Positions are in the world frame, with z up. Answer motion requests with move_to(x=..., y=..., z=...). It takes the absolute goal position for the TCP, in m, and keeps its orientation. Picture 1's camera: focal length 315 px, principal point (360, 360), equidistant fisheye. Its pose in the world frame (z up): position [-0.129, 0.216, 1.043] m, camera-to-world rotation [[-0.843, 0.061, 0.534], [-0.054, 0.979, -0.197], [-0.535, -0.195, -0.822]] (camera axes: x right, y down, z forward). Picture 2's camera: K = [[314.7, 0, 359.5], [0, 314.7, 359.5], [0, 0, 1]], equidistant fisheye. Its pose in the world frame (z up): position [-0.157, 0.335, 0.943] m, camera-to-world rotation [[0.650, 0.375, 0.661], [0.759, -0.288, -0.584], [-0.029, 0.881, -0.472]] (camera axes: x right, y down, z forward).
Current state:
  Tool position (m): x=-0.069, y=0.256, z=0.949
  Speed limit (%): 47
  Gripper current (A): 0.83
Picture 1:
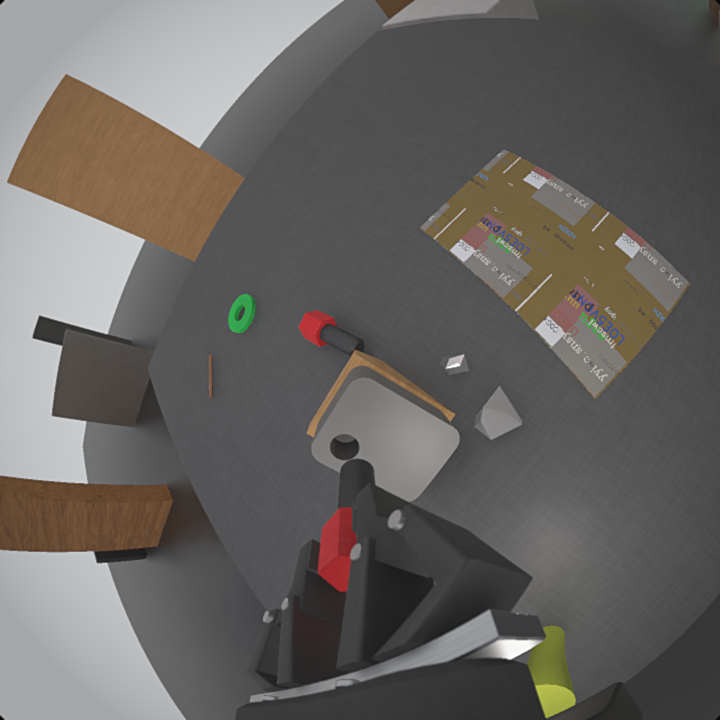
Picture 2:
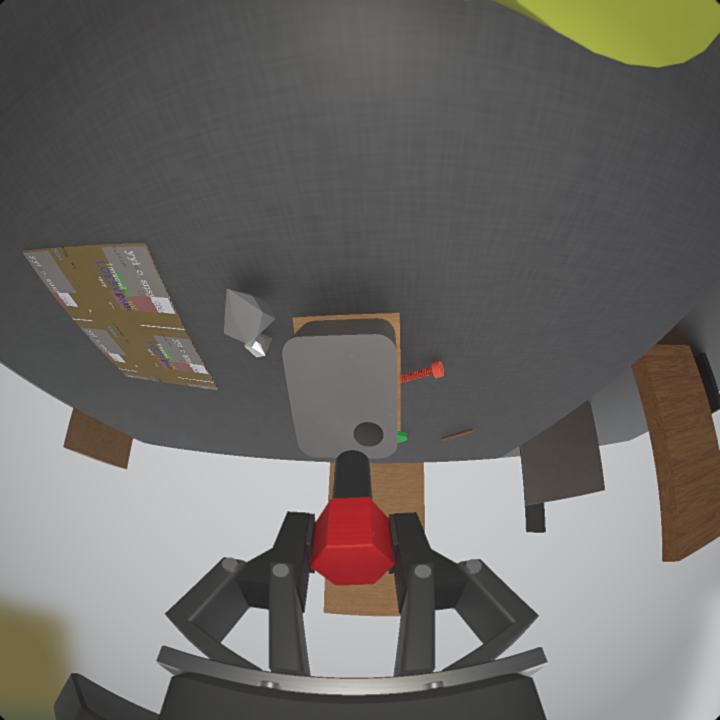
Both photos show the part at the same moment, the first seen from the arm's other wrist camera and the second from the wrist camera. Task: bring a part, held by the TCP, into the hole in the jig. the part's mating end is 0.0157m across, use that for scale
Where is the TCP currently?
x=-0.069, y=0.256, z=0.949
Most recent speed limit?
47%
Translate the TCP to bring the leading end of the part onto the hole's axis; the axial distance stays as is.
move_to(x=-0.063, y=0.258, z=0.952)
